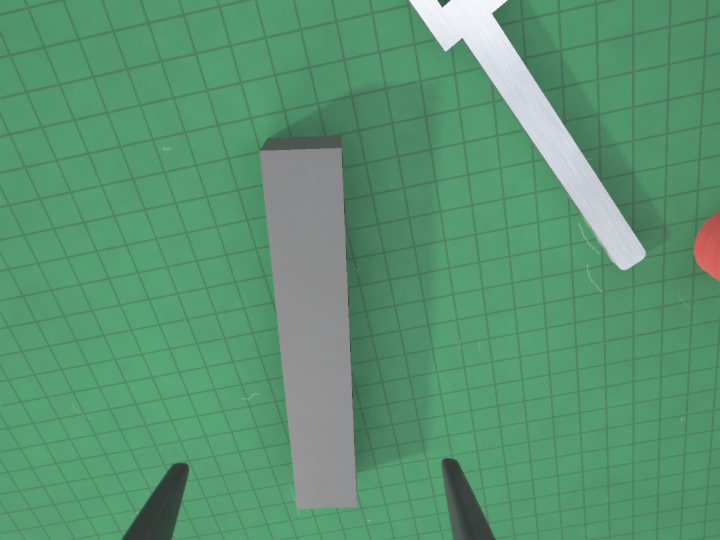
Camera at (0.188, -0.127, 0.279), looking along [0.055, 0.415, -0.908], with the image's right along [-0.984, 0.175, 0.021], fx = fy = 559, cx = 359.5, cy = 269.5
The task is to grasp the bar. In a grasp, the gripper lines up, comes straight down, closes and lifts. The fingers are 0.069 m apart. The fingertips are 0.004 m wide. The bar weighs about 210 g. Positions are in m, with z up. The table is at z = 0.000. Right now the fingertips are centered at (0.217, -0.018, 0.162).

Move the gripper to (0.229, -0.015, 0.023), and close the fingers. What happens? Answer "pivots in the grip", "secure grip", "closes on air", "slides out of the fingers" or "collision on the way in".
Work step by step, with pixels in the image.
Open fingertips: (238, 270) and (376, 268)
Their height above the table: 0.023 m
Way in: clear.
The fingers overlap it by 0.005 m from their tips.
Width at the pads: 0.036 m
Once gripped, the pads press on it head-on.
Weight: about 210 g
Center of mass: (317, 342), 0.049 m horizontally from the middle of where it's gripped
The pads can hold that.
Answer: secure grip

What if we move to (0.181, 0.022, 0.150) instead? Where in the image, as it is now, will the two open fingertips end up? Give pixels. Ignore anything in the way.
(346, 514) and (562, 510)

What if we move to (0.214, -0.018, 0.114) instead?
(234, 364) and (430, 361)

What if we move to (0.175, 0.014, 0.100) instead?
(359, 394) and (534, 392)

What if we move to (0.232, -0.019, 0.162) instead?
(137, 470) and (390, 466)
